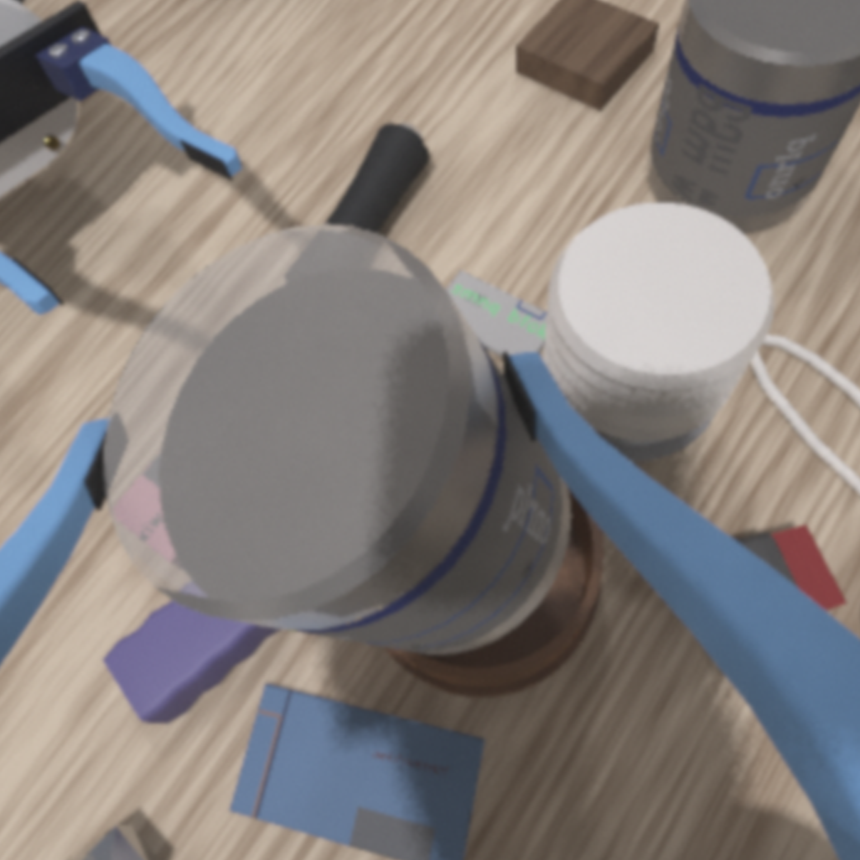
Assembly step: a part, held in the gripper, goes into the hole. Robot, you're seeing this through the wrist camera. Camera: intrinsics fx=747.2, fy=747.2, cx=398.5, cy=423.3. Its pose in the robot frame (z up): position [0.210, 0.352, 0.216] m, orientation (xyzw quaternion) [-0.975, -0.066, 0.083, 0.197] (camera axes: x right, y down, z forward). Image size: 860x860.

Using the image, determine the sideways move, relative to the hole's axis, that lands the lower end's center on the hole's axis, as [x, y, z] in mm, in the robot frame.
[5.2, 1.9, 0.0]
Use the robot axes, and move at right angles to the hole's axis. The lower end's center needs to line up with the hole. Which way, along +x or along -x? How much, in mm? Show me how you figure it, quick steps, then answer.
Move right ≈ 5.5 mm, along [0.99, 0.16, 0.00]
Move toward the bottom of the picture ≈ -1.0 mm, along [0.16, -0.99, 0.00]
x: 5.5 × 0.99 + -1.0 × 0.16 = 5.3 mm
So: +x, 5.3 mm
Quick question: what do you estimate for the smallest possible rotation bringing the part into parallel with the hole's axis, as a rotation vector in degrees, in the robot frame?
[-5, 14, 0]
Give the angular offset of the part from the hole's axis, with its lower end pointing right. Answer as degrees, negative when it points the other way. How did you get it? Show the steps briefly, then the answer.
Lower end at [440, 518]
50 mm back along its center line: [333, 448]
If it were straight, that would be at [412, 426]
The difference has a component of 80.3 px left
At about 6.5 px/mm, that's 80.3 / 6.5 = 12.4 mm
Its back end leans asin(12.4 / 50) = 14° that way, so its lower end points right
So: 14
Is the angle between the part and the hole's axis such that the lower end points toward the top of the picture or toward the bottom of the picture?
Up
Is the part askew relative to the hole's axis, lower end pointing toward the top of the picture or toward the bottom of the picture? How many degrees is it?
Up, 3 degrees
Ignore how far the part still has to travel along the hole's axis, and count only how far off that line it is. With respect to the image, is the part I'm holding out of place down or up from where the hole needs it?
down
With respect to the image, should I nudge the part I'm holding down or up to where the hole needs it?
up
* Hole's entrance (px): [472, 544]
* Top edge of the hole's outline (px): [468, 436]
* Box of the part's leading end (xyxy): [333, 405, 561, 643]
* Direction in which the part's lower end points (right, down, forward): [0.38, 0.33, 0.87]
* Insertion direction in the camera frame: [0.14, 0.39, 0.91]
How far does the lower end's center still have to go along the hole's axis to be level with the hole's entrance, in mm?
Unclear when looking along the axis: probably 14 to 33 mm. A side view would help.
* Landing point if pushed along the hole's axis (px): [450, 549]
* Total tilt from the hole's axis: 15 degrees
